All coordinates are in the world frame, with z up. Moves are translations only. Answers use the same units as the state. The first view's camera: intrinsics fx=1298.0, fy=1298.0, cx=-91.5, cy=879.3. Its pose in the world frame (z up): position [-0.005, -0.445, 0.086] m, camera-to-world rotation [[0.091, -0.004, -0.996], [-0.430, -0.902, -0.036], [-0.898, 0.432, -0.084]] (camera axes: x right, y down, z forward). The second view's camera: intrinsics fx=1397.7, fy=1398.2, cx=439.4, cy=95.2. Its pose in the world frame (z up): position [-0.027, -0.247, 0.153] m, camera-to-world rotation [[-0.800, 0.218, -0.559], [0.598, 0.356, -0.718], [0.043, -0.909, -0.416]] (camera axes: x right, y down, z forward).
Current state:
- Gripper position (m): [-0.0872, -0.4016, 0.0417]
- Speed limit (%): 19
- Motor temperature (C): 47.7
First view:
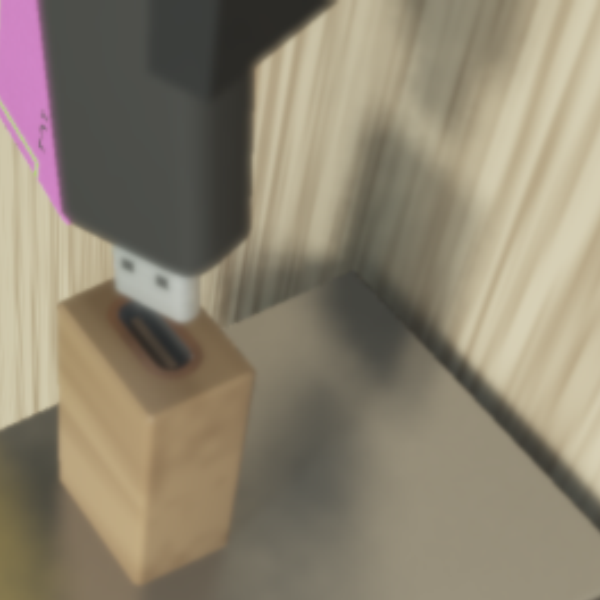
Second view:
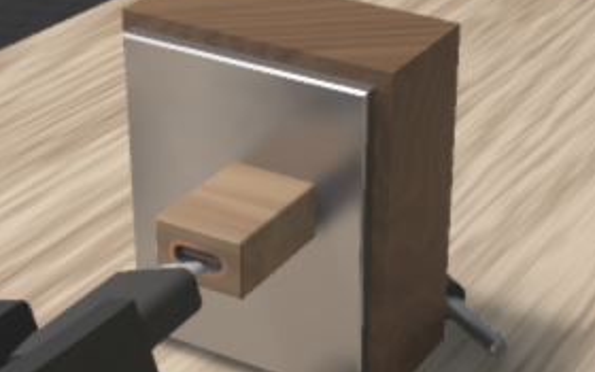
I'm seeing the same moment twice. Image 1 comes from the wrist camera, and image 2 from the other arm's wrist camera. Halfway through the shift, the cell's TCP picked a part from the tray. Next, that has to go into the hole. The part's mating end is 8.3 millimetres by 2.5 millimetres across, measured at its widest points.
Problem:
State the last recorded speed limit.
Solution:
19%
